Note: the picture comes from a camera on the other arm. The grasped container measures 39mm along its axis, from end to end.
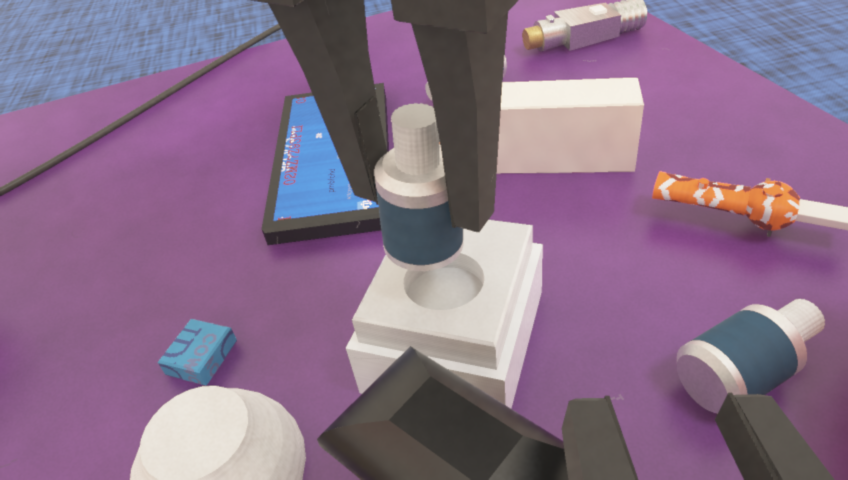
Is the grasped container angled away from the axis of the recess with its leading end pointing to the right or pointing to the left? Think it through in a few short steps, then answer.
Leading end at [423, 248]
30 mm back along its center line: [417, 151]
If it were straight, that would be at [409, 151]
The difference has a component of 8.0 px to the right
At about 4.47 px/mm, that's 8.0 / 4.47 = 1.8 mm
Its top leans asin(1.8 / 30) = 3° that way, so its leading end points to the left
Answer: left

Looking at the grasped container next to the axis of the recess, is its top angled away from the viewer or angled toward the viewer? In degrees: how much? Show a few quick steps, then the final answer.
Leading end at [423, 248]
30 mm back along its center line: [417, 151]
If it were straight, that would be at [409, 151]
The difference has a component of 0.8 px toward the viewer
At about 2.53 px/mm, that's 0.8 / 2.53 = 0.3 mm
Its top leans asin(0.3 / 30) = 1° that way, so its leading end points away from the viewer
Answer: 1° toward

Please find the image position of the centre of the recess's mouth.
[443, 279]

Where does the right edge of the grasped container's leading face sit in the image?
[455, 245]

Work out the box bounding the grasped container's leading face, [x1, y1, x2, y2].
[392, 227, 455, 270]

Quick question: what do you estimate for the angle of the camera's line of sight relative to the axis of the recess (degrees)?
44

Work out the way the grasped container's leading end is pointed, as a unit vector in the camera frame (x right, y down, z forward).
[0.05, 0.74, 0.68]

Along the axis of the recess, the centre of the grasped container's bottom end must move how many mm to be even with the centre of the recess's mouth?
11.7 mm

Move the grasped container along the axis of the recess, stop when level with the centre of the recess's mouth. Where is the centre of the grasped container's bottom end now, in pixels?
[428, 280]

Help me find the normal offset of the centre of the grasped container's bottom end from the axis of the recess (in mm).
4.0
